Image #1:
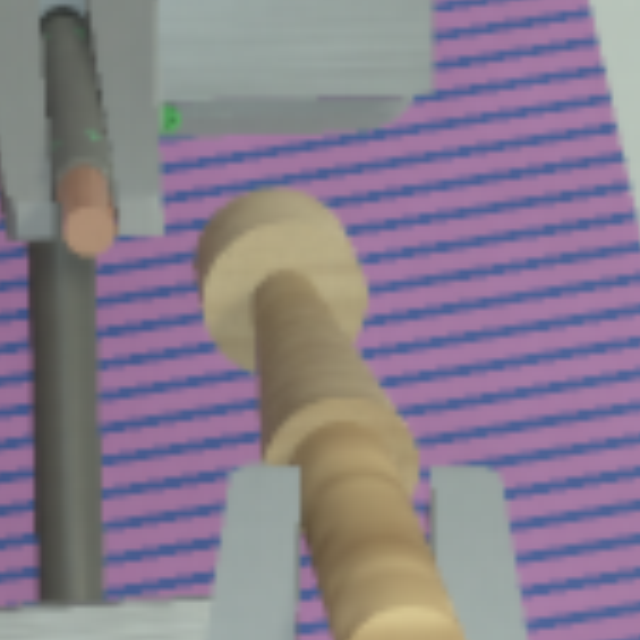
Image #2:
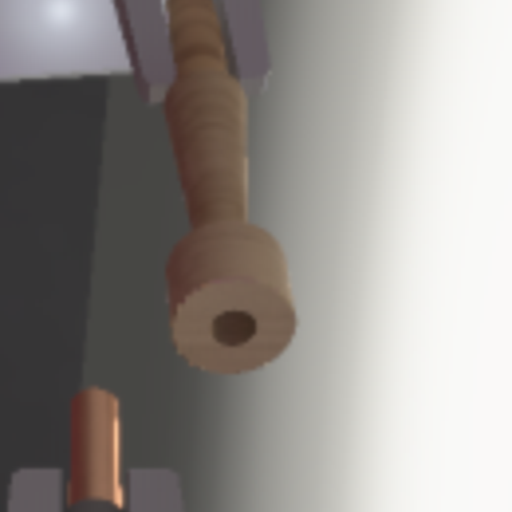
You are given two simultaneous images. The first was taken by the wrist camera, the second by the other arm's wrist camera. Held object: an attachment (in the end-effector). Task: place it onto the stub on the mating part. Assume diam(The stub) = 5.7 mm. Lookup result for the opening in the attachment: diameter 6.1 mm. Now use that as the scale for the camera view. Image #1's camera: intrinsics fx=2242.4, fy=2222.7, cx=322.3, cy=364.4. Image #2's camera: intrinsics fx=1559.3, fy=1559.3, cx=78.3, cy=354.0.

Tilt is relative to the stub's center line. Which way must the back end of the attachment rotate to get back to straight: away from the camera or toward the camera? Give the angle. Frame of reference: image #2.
Away from the camera, 2°
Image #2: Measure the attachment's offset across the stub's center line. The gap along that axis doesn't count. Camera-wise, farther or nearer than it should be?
Farther
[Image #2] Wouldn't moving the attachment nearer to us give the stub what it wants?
Yes
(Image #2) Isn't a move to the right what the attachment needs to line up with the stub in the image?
No
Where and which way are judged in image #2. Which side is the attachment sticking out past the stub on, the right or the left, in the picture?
right
